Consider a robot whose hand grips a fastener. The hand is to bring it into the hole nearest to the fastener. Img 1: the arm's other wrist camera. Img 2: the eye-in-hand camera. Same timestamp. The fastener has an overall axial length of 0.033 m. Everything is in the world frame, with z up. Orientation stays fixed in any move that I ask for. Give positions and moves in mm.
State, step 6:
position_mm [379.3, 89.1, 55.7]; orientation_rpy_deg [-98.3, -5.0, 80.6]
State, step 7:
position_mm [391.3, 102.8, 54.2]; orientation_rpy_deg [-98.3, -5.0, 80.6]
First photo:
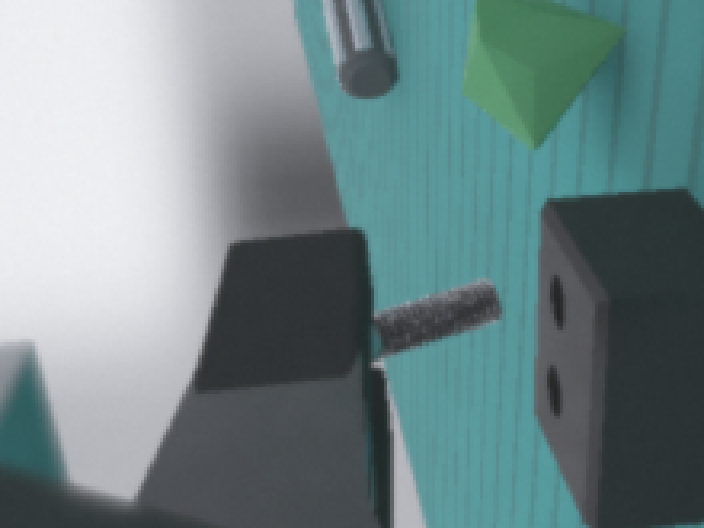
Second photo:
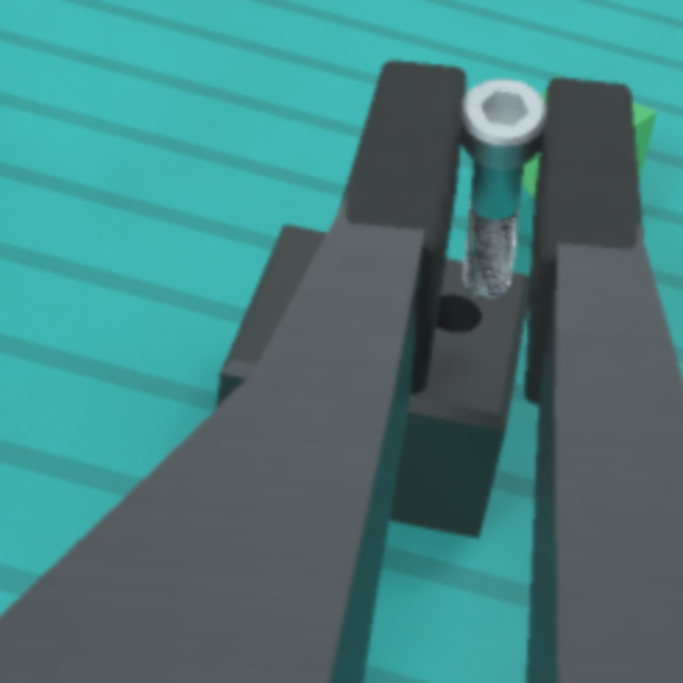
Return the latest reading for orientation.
[-98.3, -5.0, 80.6]

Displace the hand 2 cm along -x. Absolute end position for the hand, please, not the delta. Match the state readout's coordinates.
[371.3, 102.8, 54.2]
